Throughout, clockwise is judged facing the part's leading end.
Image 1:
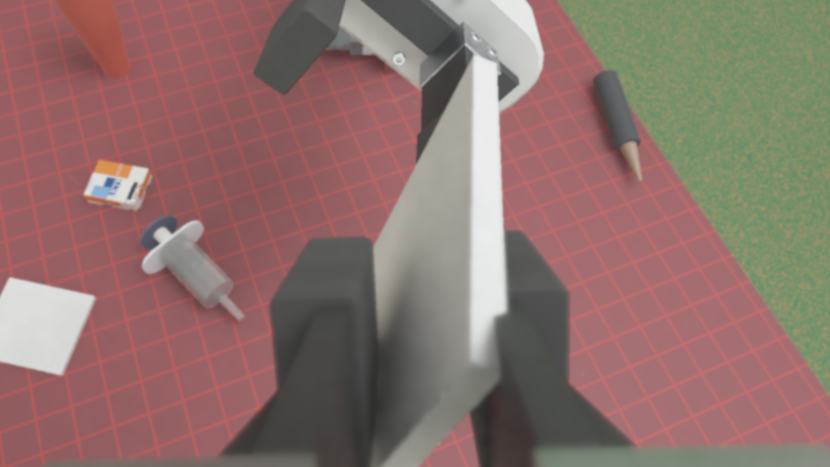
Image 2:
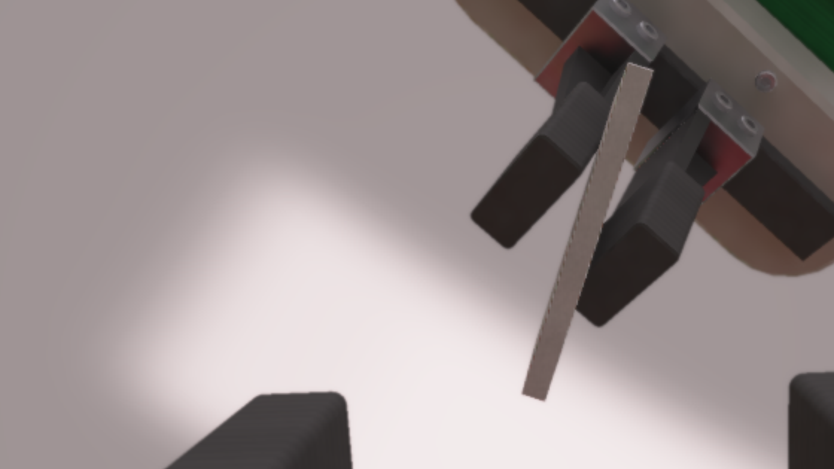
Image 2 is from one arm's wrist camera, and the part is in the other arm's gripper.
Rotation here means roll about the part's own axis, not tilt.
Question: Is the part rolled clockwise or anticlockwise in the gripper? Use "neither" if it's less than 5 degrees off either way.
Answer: Anticlockwise

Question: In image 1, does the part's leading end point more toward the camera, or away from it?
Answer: Away
